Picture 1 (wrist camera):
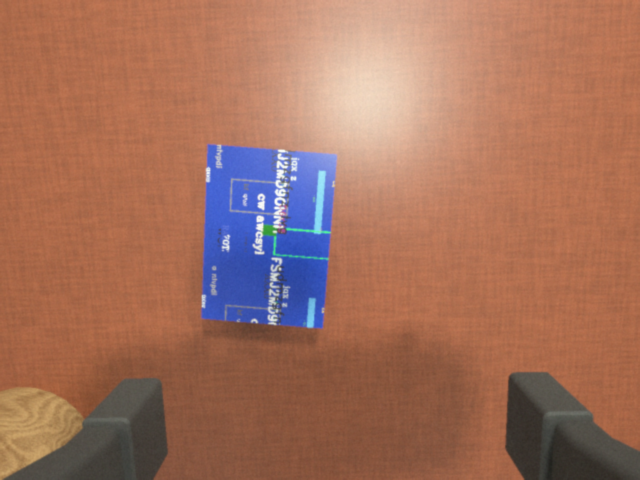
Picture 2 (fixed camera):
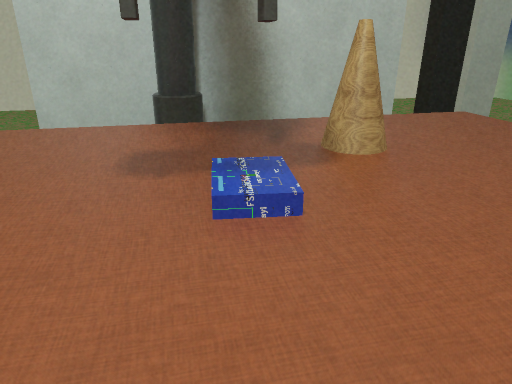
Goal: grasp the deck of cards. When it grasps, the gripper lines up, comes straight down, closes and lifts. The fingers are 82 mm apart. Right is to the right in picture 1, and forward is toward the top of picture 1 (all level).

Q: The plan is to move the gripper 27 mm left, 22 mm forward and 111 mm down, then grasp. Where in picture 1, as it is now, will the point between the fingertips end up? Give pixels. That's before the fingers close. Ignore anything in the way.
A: (275, 245)

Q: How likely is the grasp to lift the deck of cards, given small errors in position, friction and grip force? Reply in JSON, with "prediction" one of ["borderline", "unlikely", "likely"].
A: {"prediction": "likely"}

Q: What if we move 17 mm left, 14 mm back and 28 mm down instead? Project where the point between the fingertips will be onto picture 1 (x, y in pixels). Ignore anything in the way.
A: (279, 406)

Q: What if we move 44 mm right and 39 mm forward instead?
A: (533, 256)

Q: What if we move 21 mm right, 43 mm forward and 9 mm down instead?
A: (421, 233)

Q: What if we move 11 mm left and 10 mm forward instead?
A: (289, 377)

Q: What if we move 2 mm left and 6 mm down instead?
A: (325, 402)

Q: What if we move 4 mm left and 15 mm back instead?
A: (319, 472)
